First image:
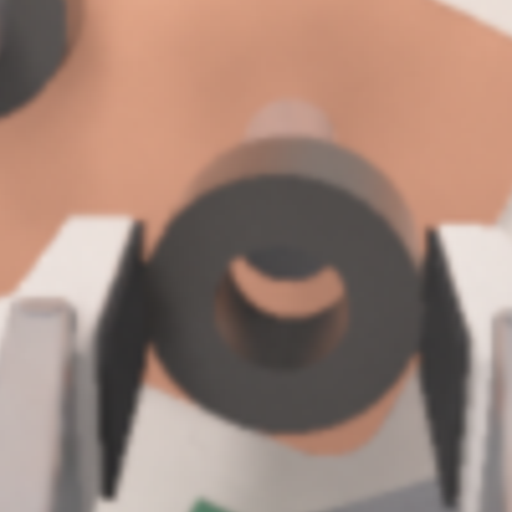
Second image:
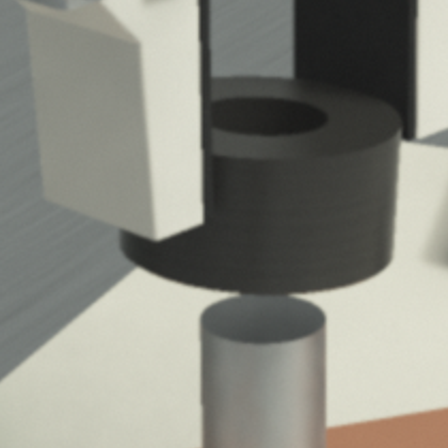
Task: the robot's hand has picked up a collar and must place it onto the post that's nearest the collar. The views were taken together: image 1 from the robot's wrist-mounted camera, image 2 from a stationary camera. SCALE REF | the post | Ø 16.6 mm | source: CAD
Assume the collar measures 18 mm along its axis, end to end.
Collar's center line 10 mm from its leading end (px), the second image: (258, 175)
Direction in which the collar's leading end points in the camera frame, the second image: [0.00, 0.94, 0.34]
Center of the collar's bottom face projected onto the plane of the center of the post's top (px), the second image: (256, 317)
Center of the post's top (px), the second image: (262, 318)
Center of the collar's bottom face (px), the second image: (255, 248)
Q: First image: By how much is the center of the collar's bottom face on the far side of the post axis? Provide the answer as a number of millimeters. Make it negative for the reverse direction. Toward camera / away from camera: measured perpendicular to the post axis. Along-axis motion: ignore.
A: 0.8
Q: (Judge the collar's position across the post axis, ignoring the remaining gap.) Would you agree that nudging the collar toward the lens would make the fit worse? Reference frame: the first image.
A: No
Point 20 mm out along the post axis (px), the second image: (261, 177)
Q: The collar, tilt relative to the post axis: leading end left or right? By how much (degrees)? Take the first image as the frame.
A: Right, 4°
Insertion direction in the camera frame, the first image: [-0.01, -0.28, 0.96]
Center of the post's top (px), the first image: (289, 230)
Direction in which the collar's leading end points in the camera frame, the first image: [0.07, -0.27, 0.96]
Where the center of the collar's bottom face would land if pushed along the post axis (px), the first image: (292, 235)
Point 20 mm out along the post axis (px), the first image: (288, 280)
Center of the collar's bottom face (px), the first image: (292, 259)
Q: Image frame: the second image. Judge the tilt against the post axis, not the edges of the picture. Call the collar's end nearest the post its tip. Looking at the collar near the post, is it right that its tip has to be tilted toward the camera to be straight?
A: No
